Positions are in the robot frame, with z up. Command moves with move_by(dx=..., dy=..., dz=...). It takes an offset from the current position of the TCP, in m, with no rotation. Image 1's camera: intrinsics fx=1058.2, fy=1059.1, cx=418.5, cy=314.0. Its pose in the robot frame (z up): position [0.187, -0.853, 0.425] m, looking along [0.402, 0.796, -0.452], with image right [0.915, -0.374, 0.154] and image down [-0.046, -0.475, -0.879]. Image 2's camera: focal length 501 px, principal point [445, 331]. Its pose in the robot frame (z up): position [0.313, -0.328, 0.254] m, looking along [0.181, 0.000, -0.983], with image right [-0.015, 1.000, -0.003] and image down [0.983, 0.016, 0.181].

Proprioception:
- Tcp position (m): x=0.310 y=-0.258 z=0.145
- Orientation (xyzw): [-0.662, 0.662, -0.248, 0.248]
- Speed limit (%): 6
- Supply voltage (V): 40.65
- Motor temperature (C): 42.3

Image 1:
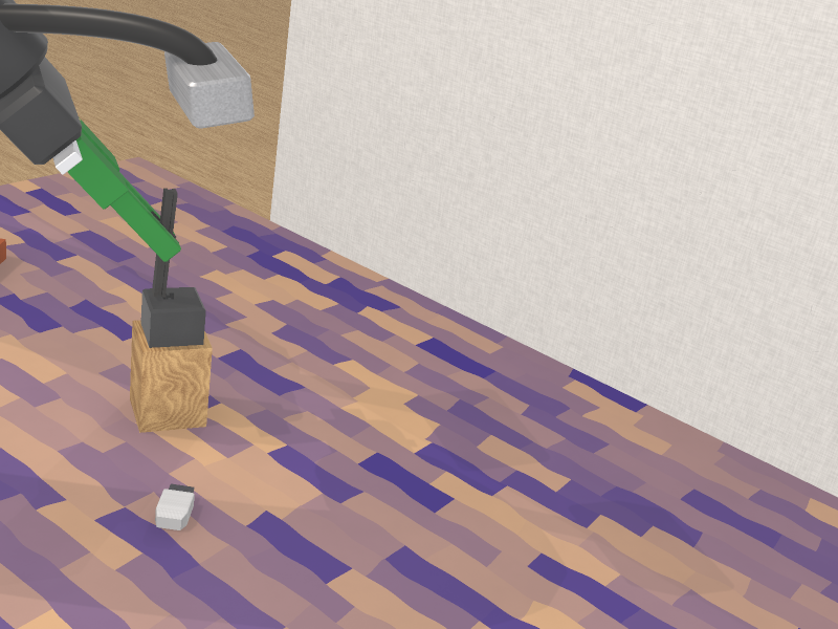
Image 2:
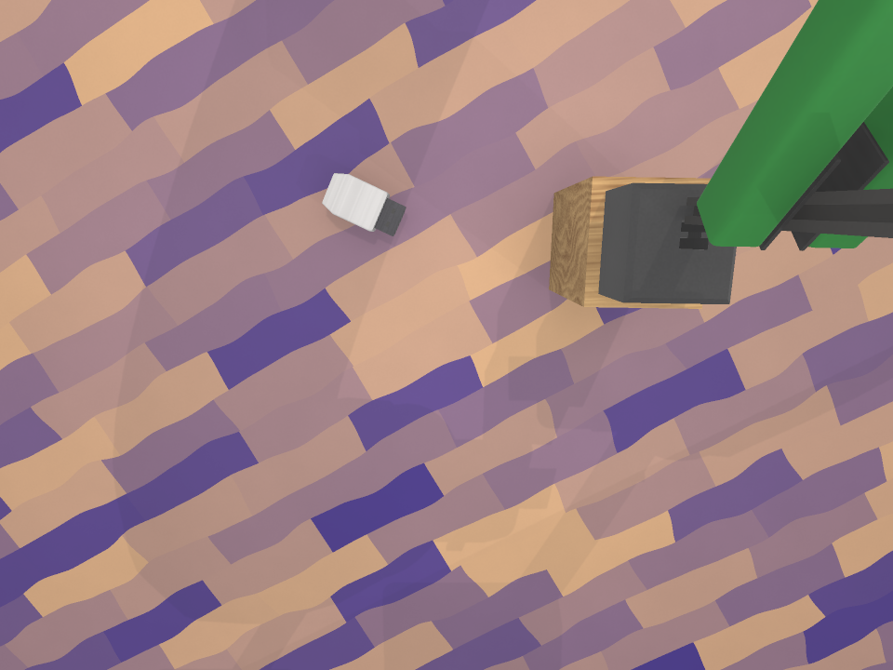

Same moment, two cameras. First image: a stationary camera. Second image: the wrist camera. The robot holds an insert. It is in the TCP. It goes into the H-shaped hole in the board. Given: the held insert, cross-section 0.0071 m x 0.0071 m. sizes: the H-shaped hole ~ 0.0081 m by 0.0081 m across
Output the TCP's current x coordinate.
0.310 m
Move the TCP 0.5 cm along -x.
move_by(dx=-0.005, dy=0.000, dz=0.000)
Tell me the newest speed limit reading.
6%
